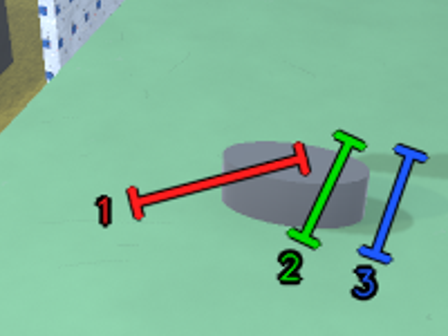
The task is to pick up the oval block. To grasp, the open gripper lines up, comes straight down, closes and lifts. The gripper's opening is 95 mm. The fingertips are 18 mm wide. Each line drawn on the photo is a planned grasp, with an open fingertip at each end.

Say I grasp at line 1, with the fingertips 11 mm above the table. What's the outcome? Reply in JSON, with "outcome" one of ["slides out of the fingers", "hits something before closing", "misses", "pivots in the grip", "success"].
{"outcome": "slides out of the fingers"}
